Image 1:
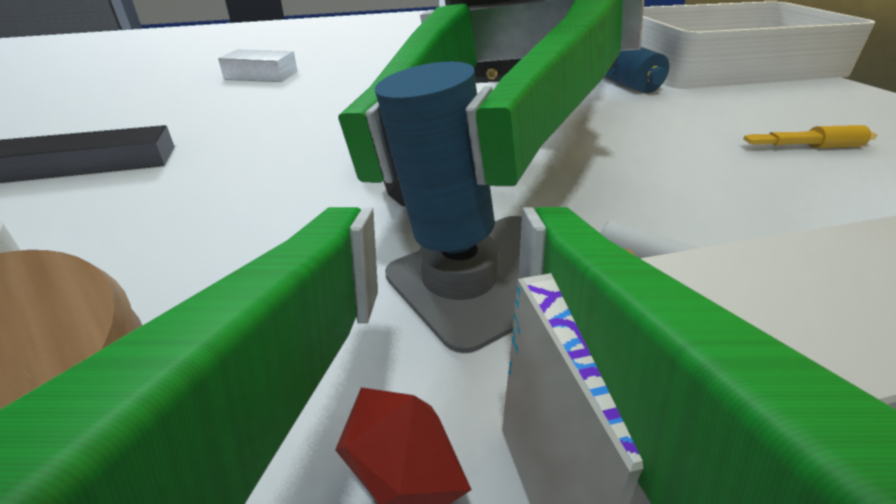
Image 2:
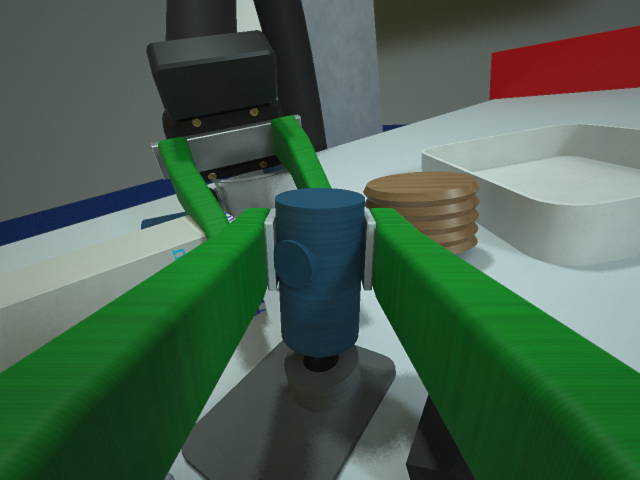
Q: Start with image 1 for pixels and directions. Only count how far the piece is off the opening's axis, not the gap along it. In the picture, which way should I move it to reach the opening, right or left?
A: right
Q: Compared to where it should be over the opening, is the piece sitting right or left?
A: left
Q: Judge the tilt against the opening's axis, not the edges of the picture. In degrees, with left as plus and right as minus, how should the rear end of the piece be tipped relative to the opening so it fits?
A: -10°
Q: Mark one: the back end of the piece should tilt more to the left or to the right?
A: right
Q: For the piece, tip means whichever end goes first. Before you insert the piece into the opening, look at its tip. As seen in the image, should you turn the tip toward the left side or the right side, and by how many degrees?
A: The left side, 10 degrees
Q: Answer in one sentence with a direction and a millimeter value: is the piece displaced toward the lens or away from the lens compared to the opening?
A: It is displaced 1.3 mm toward the lens.
